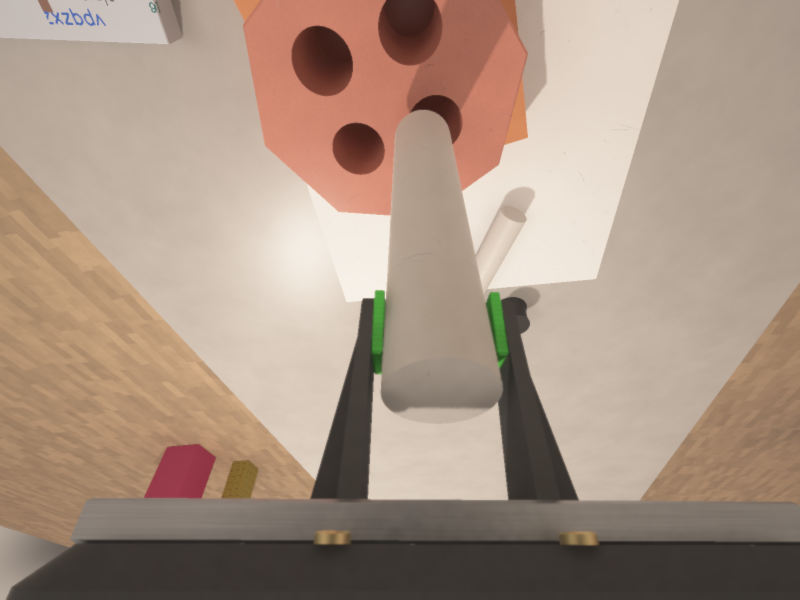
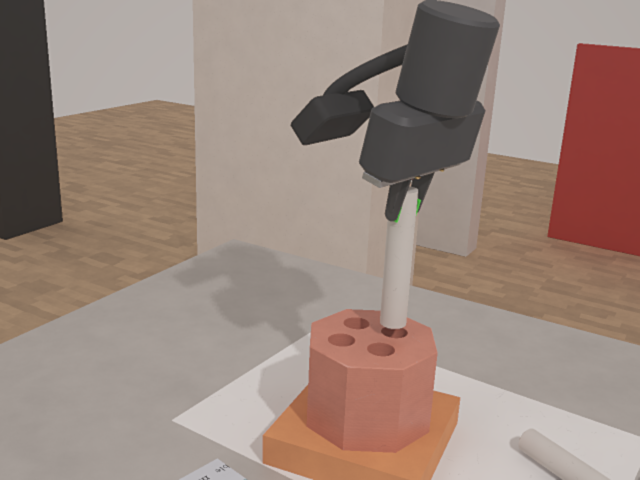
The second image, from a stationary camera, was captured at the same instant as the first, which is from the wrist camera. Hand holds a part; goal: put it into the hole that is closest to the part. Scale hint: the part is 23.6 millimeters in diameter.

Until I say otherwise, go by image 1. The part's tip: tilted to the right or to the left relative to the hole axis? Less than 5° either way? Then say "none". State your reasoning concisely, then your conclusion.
Tip at [422, 138]
50 mm back along its center line: [426, 197]
If it were straight, that would be at [426, 197]
The difference has a component of 0.0 px to the right
At about 3.0 px/mm, that's 0.0 / 3.0 = 0.0 mm
Its rear end leans asin(0.0 / 50) = 0° that way
Final answer: none

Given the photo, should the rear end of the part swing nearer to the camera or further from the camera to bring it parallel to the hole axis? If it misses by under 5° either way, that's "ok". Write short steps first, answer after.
Tip at [422, 138]
50 mm back along its center line: [426, 197]
If it were straight, that would be at [426, 197]
The difference has a component of 0.0 px further from the camera
At about 2.7 px/mm, that's 0.0 / 2.7 = 0.0 mm
Its rear end leans asin(0.0 / 50) = 0° that way
Final answer: ok
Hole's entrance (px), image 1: [435, 124]
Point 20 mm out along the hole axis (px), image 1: [437, 143]
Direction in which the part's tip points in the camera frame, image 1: [0.00, -0.71, 0.71]
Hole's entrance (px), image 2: [394, 331]
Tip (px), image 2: [392, 323]
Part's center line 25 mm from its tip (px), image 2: [394, 298]
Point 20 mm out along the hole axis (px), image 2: [396, 312]
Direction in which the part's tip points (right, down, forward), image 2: [-0.04, 0.94, 0.35]
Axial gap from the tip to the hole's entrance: 11.1 mm
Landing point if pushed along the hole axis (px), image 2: [392, 334]
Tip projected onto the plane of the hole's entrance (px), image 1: [421, 128]

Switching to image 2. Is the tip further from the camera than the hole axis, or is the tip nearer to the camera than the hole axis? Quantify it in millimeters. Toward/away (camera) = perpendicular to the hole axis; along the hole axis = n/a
Nearer, 5.8 mm

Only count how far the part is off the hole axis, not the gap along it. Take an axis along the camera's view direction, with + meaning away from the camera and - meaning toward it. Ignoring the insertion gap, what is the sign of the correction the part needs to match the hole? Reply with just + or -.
+
